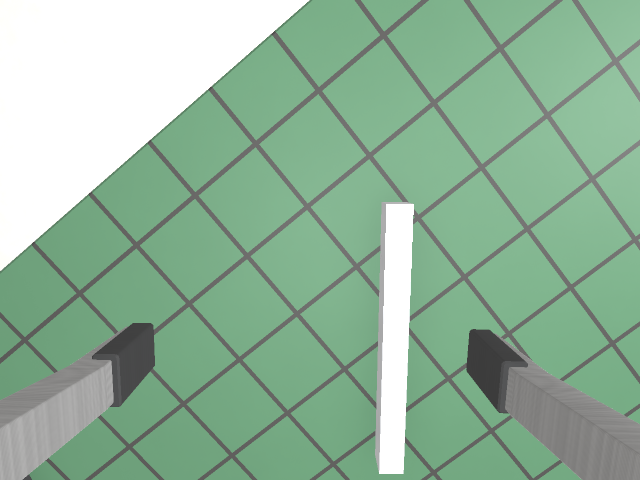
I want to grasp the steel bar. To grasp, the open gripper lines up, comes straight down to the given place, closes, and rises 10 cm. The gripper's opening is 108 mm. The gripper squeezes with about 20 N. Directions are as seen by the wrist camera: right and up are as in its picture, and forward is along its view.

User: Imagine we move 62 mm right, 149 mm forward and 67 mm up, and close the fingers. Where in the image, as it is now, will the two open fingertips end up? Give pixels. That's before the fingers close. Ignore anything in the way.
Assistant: (327, 196) and (480, 200)

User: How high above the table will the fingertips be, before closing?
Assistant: 11 mm

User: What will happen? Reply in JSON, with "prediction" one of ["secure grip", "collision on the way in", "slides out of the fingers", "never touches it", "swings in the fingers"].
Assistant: {"prediction": "swings in the fingers"}
